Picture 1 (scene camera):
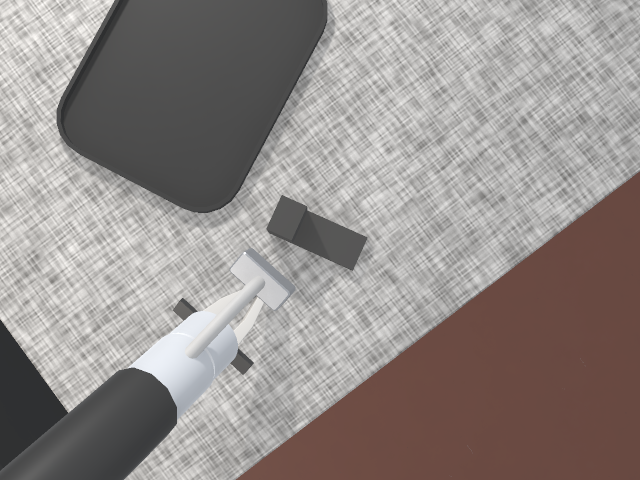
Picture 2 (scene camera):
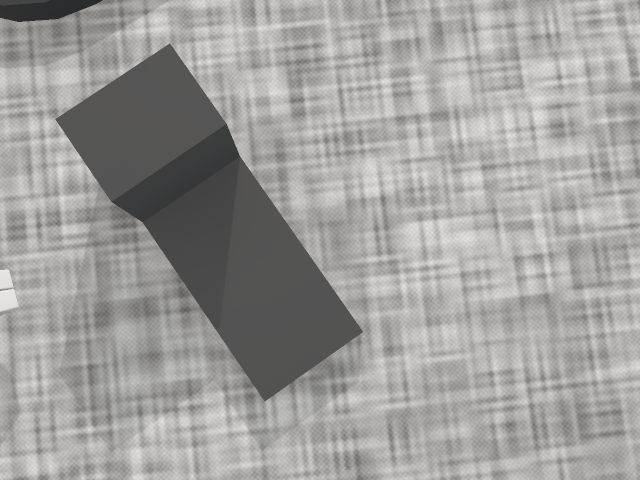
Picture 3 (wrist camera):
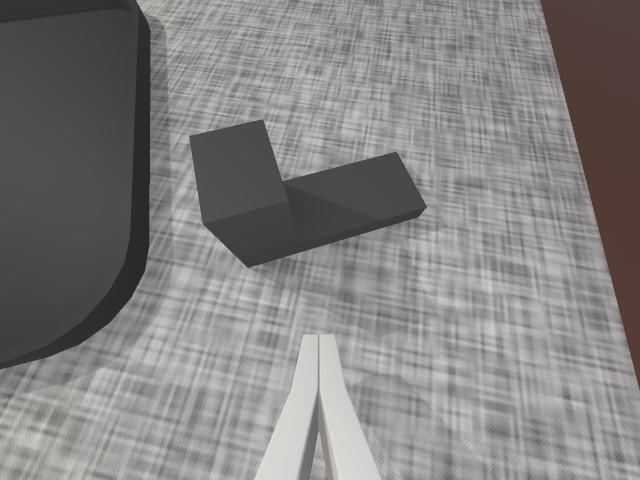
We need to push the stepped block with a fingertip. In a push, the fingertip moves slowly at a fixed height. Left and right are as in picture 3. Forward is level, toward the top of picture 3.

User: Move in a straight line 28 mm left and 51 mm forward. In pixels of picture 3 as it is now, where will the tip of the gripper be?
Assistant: (262, 238)

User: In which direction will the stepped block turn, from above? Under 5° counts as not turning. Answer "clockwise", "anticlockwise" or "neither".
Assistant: clockwise
